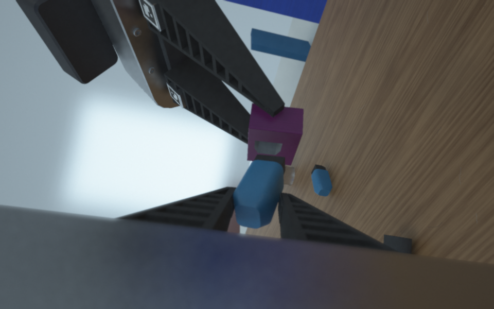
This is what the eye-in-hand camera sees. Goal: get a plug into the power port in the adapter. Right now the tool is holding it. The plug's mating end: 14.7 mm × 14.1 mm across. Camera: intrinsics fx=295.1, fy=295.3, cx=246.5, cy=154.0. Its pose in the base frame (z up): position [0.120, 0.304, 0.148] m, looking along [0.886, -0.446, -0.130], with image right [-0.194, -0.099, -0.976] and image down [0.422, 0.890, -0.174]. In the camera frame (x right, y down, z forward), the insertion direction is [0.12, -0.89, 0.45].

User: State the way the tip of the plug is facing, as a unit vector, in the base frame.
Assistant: [0.43, -0.84, -0.33]
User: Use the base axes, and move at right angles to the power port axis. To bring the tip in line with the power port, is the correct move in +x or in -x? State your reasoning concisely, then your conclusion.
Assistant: Move right ≈ -3.1 mm, along [-0.22, 0.02, -0.98]
Move away from the camera ≈ 7.0 mm, along [0.98, 0.00, -0.22]
x: -3.1 × -0.22 + 7.0 × 0.98 = 7.5 mm
Final answer: +x
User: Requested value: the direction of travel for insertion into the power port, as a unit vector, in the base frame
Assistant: [0.00, -1.00, -0.02]
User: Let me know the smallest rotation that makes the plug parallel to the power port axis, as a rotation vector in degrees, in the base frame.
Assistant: [-19, 0, -26]
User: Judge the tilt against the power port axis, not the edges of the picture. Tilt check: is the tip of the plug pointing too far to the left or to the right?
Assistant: right
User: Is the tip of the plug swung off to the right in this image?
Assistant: Yes.
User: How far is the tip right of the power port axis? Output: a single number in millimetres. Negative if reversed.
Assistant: 3.1
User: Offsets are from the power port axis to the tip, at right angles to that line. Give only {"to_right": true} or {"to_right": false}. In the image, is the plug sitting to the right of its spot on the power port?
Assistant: {"to_right": true}
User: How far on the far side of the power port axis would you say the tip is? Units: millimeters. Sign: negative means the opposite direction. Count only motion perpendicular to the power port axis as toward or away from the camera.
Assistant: -7.0
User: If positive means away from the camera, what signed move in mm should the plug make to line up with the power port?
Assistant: +7.0 mm
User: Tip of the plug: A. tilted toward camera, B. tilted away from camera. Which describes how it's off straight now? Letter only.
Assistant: B
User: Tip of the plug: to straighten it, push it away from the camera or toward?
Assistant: Toward
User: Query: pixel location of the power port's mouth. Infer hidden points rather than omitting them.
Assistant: [267, 148]
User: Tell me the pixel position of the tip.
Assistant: [271, 166]
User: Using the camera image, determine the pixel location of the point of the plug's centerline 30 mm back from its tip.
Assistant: [254, 203]
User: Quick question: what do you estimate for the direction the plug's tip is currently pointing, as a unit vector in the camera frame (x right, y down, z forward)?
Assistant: [0.32, -0.50, 0.80]
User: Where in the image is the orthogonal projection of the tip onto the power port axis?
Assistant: [265, 171]
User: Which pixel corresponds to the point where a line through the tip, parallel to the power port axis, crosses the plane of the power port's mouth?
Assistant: [273, 142]
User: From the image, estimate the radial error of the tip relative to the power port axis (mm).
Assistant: 7.6 mm
